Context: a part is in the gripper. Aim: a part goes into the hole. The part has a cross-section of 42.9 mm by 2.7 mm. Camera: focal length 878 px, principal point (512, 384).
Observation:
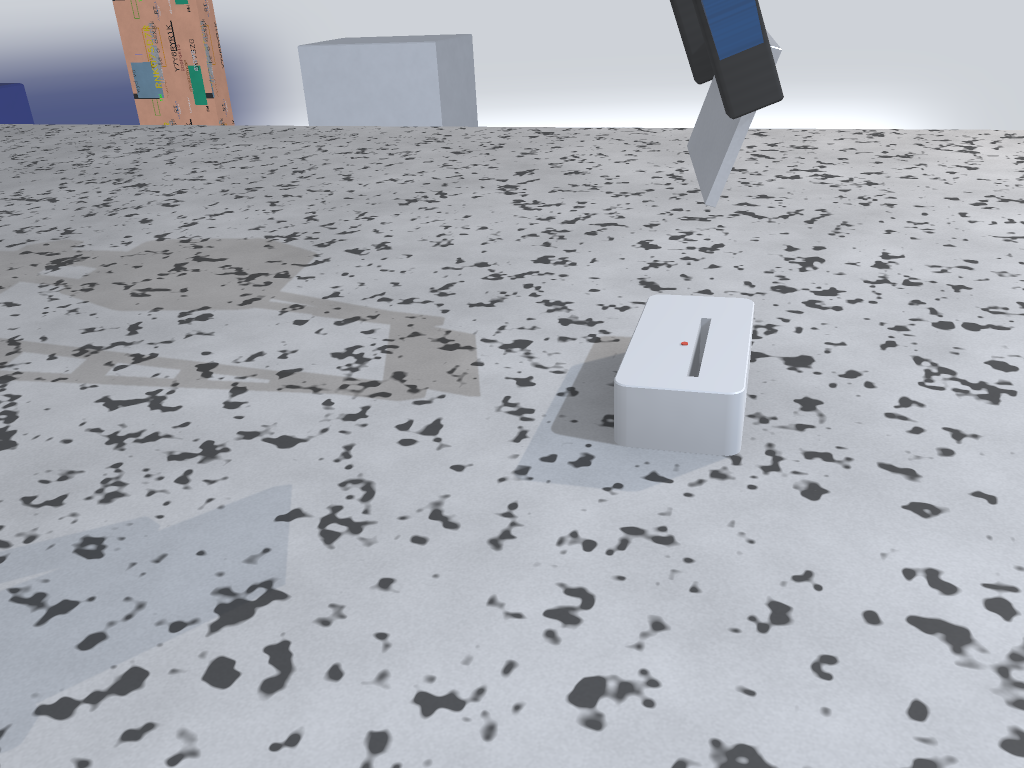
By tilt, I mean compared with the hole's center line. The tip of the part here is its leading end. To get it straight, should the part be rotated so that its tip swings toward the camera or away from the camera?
Toward the camera
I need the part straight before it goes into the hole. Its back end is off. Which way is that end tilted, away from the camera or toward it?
Toward the camera.
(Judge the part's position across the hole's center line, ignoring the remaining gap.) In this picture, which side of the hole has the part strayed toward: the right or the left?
It has strayed toward the left.
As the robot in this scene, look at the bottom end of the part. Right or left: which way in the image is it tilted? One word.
left
